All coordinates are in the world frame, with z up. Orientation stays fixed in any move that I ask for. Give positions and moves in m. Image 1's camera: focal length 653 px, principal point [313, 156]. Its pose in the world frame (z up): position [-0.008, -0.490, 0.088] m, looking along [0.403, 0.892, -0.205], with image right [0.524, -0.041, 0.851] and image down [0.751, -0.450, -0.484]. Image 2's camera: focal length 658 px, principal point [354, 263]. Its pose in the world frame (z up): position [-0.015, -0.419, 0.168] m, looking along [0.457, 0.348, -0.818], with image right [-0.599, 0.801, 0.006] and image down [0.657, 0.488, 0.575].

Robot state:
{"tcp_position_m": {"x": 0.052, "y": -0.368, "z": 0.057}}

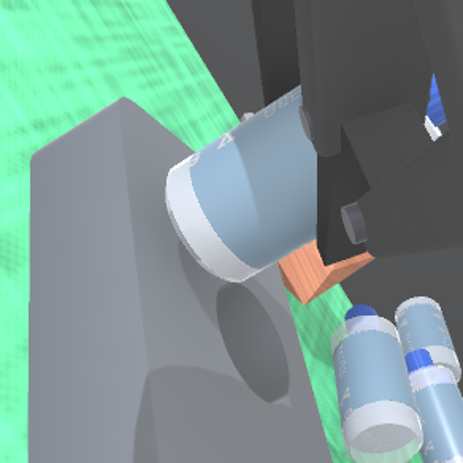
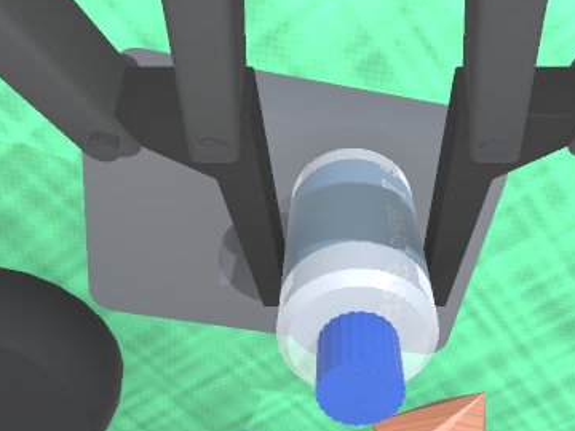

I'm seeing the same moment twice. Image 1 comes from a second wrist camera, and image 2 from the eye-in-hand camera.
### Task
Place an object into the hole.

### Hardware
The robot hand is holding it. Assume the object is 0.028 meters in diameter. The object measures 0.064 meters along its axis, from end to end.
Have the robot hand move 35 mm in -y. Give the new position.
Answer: {"x": 0.052, "y": -0.403, "z": 0.057}

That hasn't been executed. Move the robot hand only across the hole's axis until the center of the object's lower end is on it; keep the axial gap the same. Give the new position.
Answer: {"x": 0.081, "y": -0.371, "z": 0.057}
